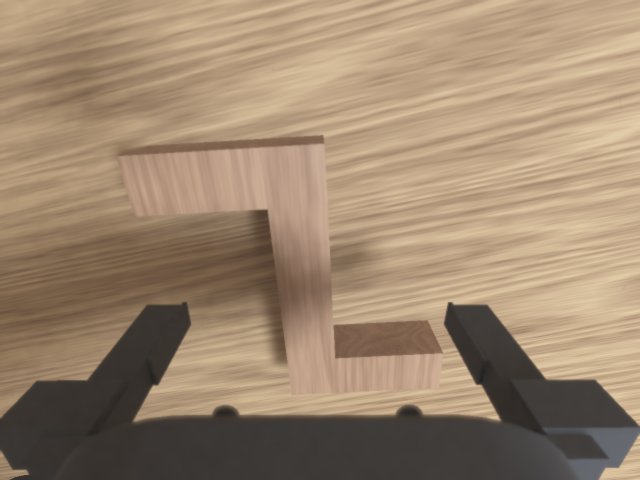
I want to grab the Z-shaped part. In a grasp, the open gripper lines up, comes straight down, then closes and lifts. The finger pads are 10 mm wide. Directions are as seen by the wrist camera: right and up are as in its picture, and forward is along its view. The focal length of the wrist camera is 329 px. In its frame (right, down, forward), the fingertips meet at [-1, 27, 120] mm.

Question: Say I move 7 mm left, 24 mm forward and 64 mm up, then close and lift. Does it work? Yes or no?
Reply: No

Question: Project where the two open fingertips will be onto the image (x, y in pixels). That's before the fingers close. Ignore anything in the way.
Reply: [196, 153] and [409, 153]

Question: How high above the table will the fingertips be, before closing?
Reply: 14 mm

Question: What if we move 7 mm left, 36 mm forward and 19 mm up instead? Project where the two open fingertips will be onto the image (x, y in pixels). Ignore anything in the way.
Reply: [205, 255] and [401, 255]

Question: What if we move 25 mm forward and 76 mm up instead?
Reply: [212, 128] and [423, 128]

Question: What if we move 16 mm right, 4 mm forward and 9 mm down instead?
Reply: [237, 334] and [485, 334]

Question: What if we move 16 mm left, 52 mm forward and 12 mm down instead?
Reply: [198, 314] and [376, 314]

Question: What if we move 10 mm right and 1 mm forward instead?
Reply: [217, 312] and [469, 312]

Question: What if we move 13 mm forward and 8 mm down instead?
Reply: [202, 325] and [433, 325]

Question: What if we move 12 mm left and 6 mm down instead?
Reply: [157, 330] and [413, 330]

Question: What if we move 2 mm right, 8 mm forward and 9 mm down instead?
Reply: [203, 332] and [443, 332]
